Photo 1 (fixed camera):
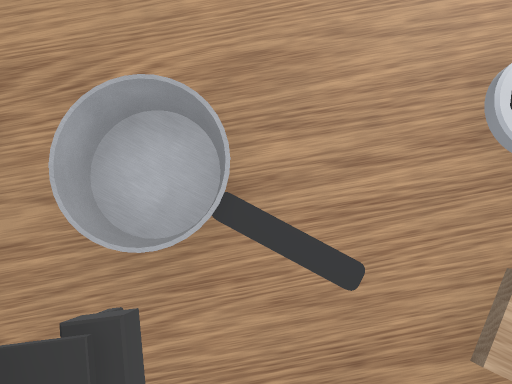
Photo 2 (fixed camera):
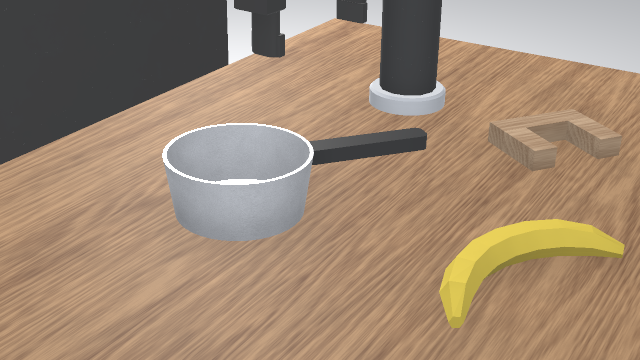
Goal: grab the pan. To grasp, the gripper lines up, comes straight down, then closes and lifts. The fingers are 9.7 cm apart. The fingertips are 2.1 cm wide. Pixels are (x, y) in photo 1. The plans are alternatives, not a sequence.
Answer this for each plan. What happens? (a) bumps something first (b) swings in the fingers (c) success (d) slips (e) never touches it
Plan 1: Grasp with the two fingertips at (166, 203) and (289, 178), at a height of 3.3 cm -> b
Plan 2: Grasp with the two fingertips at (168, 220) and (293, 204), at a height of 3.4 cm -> b
